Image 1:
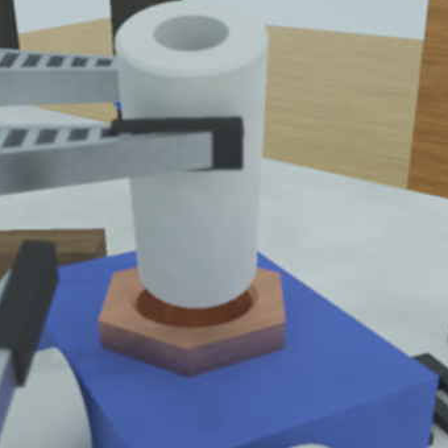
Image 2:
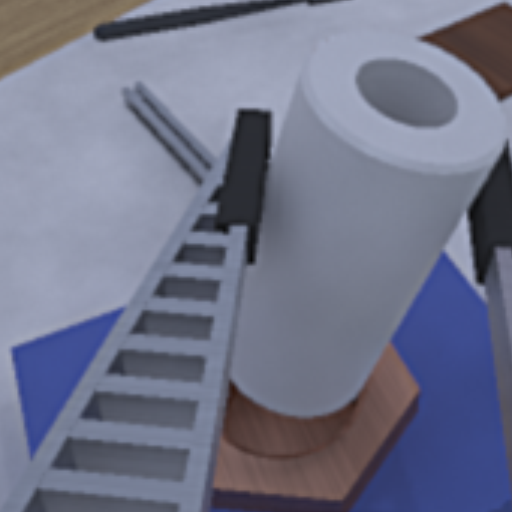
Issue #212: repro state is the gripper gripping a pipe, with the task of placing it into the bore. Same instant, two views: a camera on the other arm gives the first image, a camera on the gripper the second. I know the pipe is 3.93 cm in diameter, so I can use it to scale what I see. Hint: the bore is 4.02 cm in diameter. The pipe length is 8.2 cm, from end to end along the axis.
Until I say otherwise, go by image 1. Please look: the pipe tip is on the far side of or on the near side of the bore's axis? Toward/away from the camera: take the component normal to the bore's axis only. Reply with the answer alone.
Near side

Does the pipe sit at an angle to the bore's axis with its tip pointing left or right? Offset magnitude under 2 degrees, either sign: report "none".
none

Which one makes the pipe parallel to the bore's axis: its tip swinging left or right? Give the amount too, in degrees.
0 degrees

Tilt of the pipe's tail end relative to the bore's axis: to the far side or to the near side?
Near side

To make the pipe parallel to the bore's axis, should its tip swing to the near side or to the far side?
Near side

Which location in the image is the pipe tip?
[197, 264]

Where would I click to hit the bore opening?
[193, 295]

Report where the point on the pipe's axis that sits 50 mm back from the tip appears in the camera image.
[193, 138]

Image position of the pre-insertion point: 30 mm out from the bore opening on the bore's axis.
[191, 214]

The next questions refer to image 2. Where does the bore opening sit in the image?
[282, 378]

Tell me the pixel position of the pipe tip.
[293, 343]

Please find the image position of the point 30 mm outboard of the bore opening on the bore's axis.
[273, 306]

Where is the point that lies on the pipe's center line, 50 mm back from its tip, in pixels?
[353, 210]

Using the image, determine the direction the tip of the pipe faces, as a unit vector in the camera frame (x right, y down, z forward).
[-0.23, 0.71, 0.66]

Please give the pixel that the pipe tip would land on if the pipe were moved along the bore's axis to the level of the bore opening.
[296, 374]

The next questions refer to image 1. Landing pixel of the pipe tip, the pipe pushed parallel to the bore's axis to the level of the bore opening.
[197, 300]
